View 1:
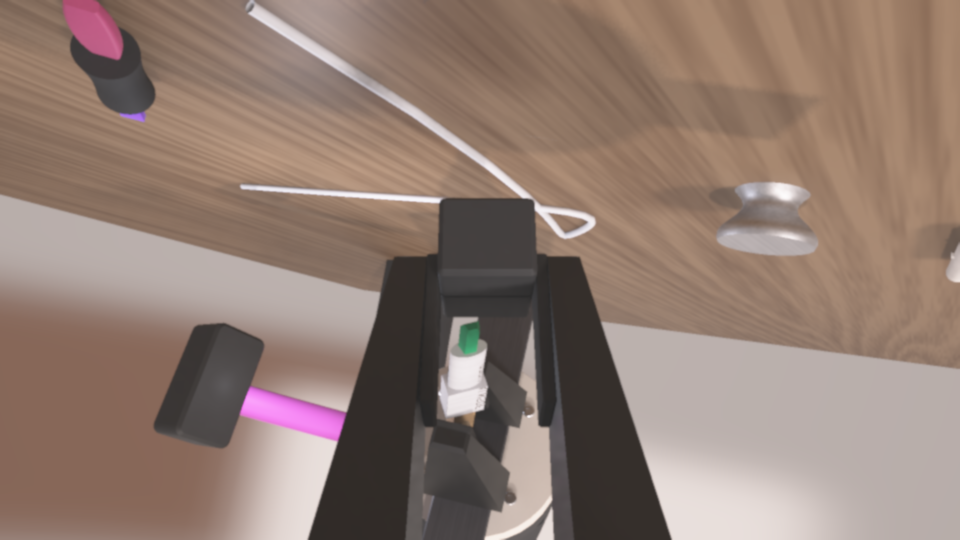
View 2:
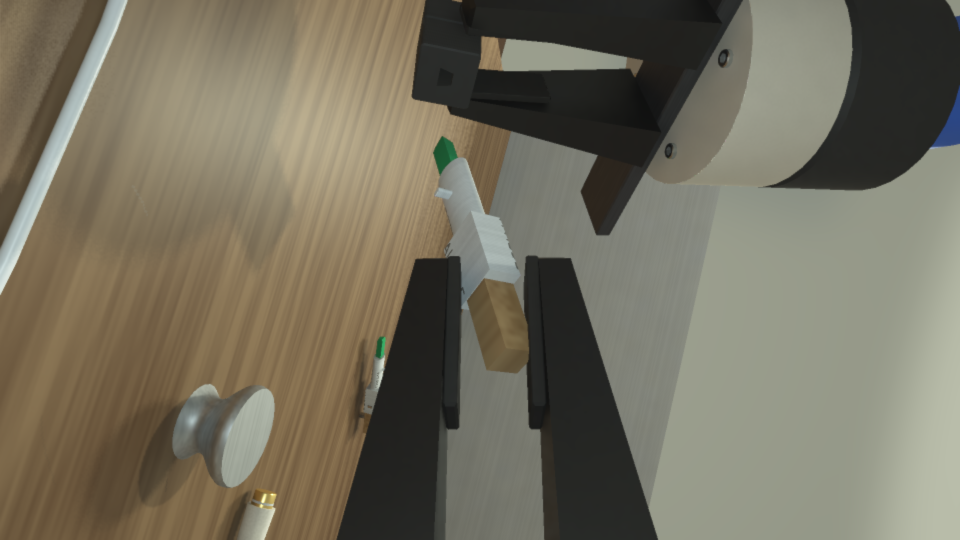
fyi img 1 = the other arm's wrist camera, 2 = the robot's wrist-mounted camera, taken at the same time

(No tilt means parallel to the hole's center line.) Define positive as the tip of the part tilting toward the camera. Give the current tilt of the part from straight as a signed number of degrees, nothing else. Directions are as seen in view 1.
-13
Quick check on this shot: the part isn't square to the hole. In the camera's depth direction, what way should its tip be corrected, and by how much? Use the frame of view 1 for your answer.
Toward the camera, 13°
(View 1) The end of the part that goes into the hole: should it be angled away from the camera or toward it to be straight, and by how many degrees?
Toward the camera, 13°
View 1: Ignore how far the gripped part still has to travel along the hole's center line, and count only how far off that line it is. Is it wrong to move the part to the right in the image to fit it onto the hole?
No
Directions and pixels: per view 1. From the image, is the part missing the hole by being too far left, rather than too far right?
Yes
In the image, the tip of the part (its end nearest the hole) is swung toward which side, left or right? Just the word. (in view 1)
right
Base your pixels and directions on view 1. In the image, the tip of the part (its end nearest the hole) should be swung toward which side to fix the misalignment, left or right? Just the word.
left
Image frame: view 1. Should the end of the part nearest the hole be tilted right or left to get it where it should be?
left
